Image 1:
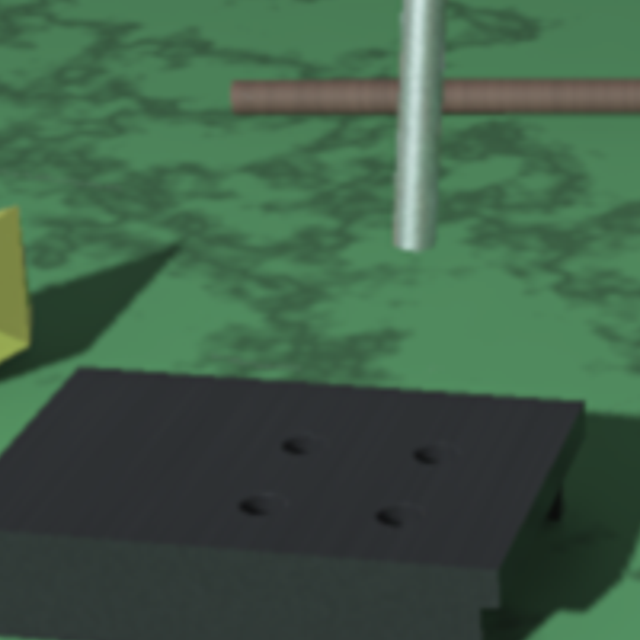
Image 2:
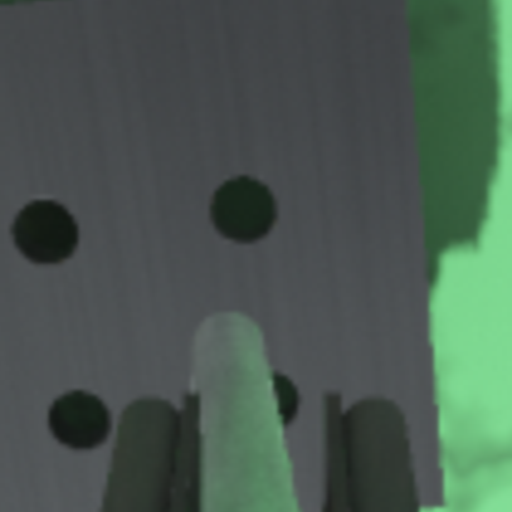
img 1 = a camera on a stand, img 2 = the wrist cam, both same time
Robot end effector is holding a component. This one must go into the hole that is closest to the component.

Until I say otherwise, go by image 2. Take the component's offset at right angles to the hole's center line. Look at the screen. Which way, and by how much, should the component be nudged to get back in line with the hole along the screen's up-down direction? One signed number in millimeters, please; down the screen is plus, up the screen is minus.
-3.5 mm

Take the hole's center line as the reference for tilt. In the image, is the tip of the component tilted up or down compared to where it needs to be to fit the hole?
down

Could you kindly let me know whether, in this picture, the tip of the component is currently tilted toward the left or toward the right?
The tip is tilted toward the left.

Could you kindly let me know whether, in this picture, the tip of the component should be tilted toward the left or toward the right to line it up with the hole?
The tip should be tilted toward the right.

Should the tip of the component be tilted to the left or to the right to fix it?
The tip should be tilted to the right.
